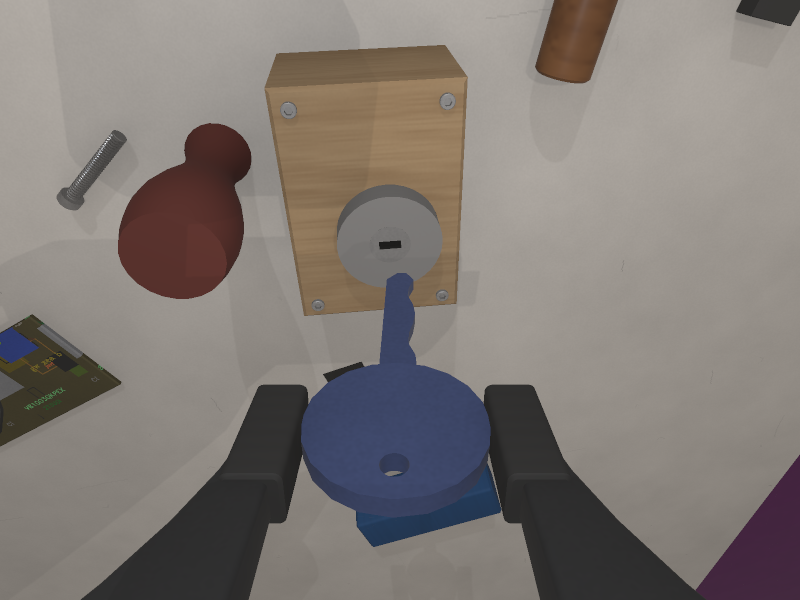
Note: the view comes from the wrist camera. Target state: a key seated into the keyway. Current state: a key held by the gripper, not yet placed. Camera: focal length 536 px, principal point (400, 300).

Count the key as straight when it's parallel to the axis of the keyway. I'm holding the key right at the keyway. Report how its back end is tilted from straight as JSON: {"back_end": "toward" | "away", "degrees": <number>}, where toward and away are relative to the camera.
{"back_end": "toward", "degrees": 7}
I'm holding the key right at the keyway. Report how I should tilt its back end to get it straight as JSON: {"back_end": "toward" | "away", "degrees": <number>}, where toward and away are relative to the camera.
{"back_end": "away", "degrees": 7}
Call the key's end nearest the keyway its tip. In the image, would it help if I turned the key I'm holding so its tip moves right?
No
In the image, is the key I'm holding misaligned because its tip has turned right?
Yes
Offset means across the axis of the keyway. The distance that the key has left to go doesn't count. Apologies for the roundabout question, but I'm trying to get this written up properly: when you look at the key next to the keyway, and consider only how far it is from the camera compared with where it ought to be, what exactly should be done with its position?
Move it farther from the camera
